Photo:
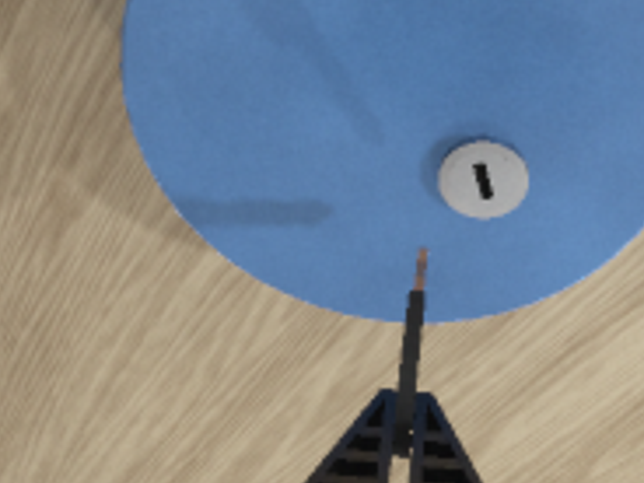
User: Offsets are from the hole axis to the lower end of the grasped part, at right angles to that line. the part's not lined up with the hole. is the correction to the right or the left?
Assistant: to the right

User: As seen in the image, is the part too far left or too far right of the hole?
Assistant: Too far left

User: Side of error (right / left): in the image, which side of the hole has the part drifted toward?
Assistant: Left

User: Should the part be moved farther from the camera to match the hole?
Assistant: No

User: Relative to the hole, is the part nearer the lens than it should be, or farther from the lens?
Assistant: Farther

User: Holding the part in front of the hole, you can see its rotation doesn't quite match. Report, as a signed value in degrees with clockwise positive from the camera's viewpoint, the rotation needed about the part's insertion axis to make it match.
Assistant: -19 degrees
